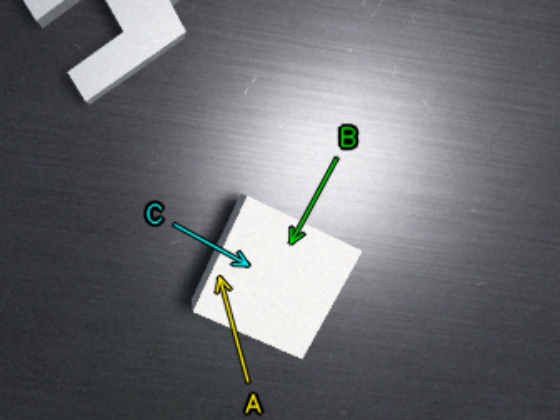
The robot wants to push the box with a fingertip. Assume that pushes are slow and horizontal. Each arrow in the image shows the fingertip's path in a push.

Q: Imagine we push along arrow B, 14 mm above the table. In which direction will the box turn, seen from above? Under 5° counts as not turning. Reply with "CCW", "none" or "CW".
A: none
